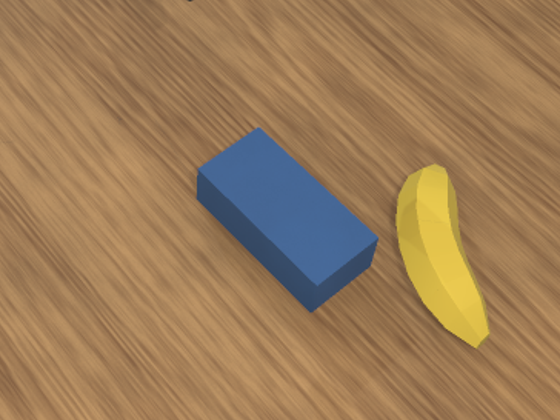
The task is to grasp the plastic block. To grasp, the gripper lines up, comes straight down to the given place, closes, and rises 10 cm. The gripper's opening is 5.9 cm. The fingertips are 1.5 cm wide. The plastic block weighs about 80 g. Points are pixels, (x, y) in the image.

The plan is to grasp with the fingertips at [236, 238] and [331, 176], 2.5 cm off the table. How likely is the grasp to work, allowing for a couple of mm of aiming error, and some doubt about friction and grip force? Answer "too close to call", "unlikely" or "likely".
too close to call
